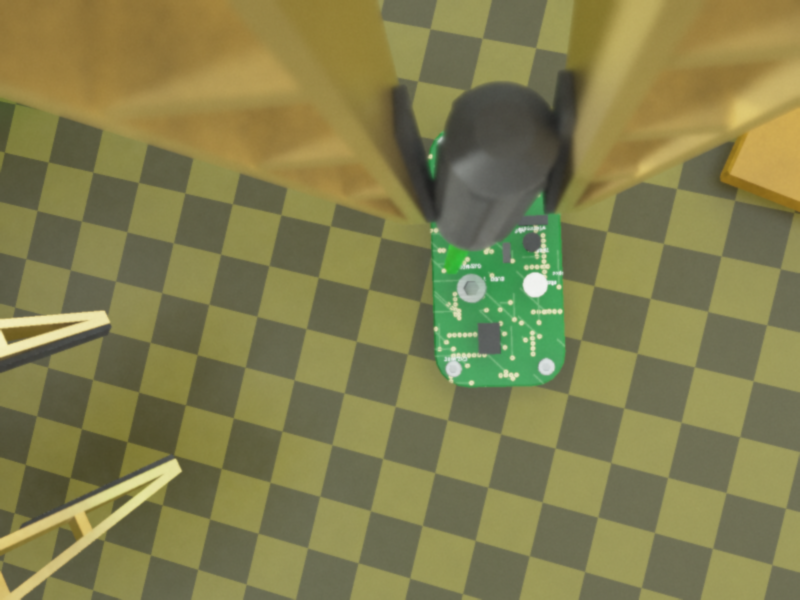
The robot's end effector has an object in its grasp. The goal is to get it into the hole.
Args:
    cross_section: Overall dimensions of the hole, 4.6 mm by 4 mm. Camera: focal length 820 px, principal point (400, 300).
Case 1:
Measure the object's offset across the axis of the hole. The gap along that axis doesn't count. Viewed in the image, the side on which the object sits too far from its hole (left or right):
Left

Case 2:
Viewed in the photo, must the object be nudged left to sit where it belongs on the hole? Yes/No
No

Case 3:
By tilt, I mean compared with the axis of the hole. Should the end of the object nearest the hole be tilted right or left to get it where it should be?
right

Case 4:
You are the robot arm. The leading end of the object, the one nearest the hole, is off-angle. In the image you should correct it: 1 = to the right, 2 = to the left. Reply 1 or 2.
1

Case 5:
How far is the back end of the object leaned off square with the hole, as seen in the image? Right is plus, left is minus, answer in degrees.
8.1°

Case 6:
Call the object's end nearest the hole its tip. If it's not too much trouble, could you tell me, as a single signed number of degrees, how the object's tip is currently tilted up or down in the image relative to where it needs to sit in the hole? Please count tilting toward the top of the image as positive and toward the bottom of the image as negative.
-2.5°

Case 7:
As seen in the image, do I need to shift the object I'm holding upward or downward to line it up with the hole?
downward

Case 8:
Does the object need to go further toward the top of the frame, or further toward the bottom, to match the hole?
Further toward the bottom

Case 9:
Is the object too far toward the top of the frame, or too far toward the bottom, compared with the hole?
Too far toward the top
